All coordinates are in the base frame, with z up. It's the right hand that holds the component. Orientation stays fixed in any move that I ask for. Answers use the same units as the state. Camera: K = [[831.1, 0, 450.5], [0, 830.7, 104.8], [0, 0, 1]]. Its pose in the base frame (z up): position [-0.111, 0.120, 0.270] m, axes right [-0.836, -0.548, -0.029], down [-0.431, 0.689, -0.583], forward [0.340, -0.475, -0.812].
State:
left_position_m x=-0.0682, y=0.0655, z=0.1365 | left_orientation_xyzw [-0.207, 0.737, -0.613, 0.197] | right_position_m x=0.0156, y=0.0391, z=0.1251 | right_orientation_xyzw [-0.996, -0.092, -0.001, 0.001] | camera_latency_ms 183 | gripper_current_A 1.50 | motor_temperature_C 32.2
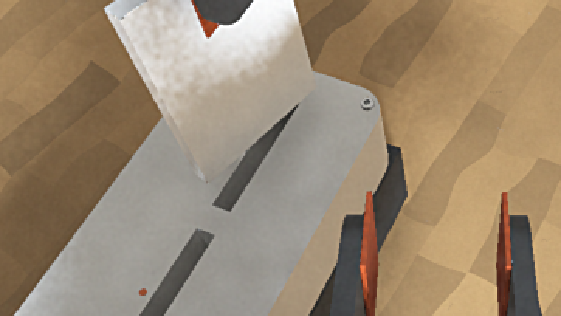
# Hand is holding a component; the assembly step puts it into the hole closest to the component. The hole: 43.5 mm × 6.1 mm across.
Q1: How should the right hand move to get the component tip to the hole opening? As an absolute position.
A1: x=0.0150, y=0.0414, z=0.1181
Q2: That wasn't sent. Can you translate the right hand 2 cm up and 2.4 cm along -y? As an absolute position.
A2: x=0.0156, y=0.0151, z=0.1451
